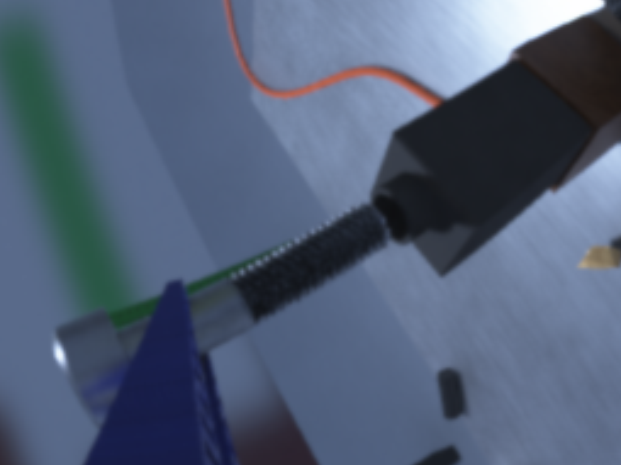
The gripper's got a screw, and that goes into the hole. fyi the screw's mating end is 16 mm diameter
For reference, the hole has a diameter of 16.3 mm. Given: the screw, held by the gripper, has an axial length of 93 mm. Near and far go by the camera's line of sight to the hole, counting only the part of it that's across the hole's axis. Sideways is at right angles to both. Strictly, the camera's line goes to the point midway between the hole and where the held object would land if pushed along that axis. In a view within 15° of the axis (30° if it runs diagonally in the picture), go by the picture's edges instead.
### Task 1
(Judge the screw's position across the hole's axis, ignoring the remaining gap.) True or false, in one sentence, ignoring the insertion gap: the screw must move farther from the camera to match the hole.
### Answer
True, it must move farther from the camera.

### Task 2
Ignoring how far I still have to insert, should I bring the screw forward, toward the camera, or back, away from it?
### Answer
I should bring it back.
